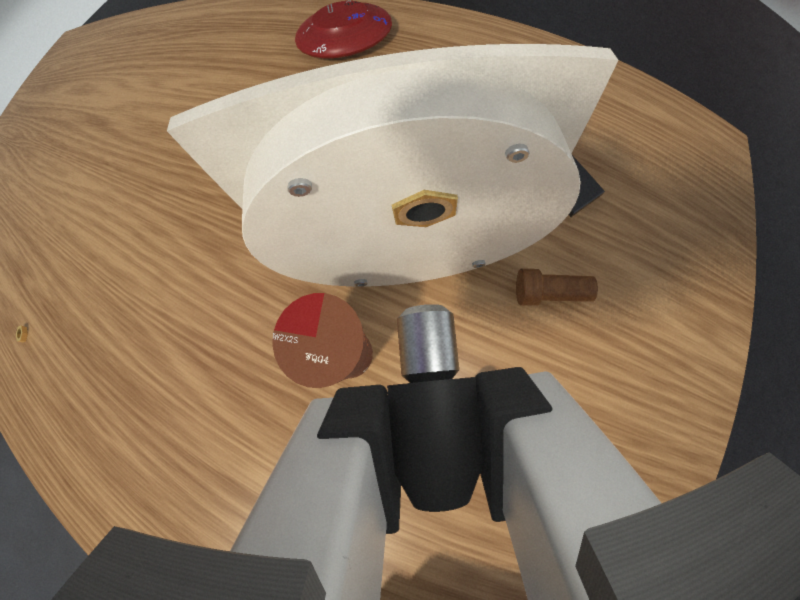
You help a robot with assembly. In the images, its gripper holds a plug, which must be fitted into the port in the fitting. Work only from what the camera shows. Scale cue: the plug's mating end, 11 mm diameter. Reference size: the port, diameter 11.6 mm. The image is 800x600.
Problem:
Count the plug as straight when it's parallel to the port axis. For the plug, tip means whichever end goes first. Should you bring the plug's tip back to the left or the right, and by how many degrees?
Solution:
The left, 3°
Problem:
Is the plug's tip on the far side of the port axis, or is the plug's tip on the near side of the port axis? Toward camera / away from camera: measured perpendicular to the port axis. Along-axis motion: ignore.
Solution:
Near side
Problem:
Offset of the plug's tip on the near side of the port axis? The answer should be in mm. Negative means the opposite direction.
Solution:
25.7
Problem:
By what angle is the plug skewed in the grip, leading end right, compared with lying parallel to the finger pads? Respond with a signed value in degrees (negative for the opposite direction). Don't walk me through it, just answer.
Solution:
1
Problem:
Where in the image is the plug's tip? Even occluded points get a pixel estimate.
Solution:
(424, 309)
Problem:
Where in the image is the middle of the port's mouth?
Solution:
(425, 212)
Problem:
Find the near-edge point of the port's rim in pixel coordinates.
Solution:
(424, 203)
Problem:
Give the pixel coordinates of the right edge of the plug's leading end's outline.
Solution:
(444, 307)
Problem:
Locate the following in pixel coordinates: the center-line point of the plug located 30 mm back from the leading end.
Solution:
(438, 465)
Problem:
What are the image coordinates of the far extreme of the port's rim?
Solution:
(426, 221)
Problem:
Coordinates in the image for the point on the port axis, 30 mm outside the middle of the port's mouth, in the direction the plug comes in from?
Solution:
(444, 313)
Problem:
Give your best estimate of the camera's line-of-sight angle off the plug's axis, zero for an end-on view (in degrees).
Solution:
78°
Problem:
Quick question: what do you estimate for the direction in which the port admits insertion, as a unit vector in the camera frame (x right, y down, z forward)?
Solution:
[-0.14, -0.96, 0.25]
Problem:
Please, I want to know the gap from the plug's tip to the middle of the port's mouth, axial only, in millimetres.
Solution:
33.6 mm
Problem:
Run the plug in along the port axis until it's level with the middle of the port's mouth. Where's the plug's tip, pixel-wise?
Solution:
(399, 165)
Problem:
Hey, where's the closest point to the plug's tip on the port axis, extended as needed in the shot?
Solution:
(446, 326)
